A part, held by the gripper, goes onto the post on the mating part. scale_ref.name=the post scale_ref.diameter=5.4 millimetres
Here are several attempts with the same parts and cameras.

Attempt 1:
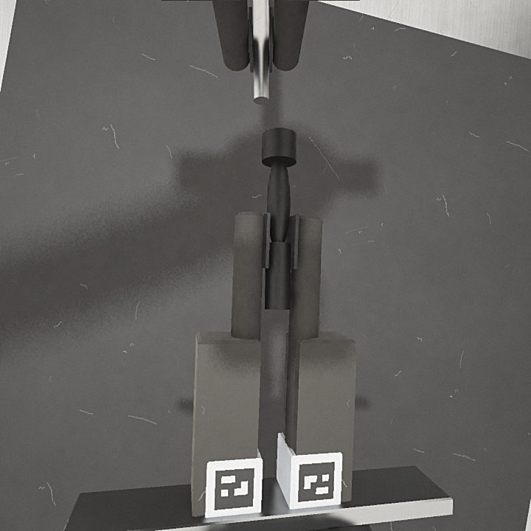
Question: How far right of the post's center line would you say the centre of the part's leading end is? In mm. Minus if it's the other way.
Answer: 6.1
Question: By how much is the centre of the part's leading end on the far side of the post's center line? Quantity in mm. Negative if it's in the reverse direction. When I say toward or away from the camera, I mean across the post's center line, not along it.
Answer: 1.5
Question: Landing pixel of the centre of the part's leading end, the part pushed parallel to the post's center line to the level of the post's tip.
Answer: [279, 102]

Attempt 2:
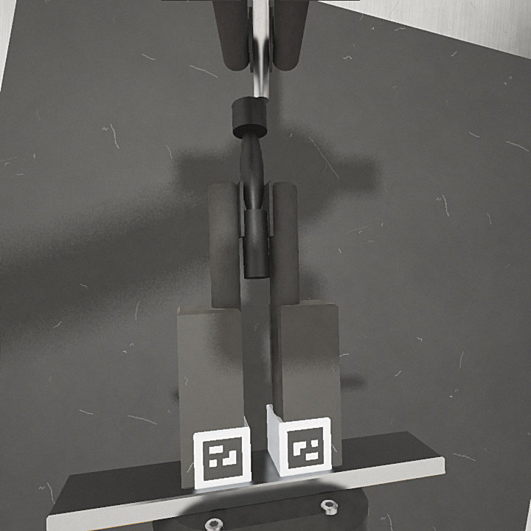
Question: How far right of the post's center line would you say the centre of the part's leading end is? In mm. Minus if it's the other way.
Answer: -4.3
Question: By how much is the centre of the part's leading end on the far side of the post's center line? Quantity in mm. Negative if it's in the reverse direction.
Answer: 0.9
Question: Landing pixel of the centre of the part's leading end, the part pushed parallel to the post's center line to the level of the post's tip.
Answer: [248, 101]
